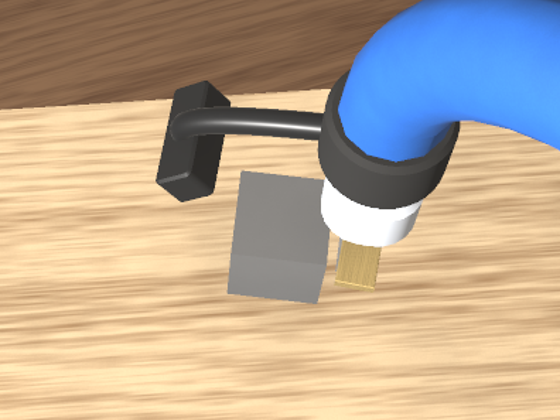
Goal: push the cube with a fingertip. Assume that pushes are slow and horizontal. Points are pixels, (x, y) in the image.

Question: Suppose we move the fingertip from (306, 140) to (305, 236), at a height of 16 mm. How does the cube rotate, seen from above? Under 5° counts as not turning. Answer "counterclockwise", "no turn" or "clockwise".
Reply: clockwise
